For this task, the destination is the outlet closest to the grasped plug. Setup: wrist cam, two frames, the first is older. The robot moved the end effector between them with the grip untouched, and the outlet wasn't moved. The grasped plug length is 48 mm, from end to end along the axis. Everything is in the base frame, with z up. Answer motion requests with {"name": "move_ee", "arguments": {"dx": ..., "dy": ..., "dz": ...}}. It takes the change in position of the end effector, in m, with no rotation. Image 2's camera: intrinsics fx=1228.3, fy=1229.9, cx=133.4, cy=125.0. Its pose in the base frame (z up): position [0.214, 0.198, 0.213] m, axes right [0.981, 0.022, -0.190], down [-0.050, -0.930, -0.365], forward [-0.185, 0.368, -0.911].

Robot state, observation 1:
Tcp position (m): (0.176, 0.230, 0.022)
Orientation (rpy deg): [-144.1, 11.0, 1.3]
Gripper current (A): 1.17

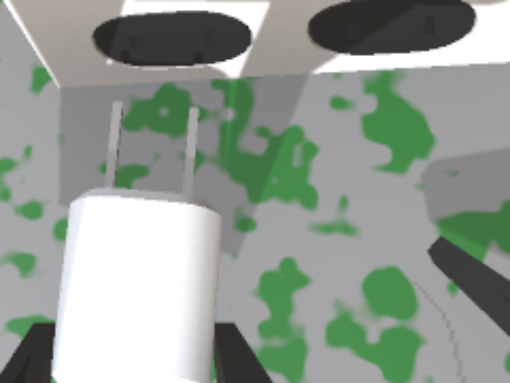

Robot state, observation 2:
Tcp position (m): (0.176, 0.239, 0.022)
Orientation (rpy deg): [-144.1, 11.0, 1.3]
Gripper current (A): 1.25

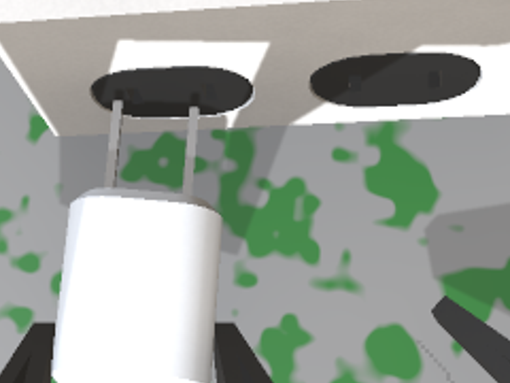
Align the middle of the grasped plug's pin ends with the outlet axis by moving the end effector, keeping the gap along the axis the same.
{"name": "move_ee", "arguments": {"dx": 0.003, "dy": 0.000, "dz": 0.000}}

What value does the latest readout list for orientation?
[-144.1, 11.0, 1.3]

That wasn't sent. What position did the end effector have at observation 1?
(0.176, 0.230, 0.022)

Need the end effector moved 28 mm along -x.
{"name": "move_ee", "arguments": {"dx": -0.028, "dy": 0.000, "dz": 0.000}}
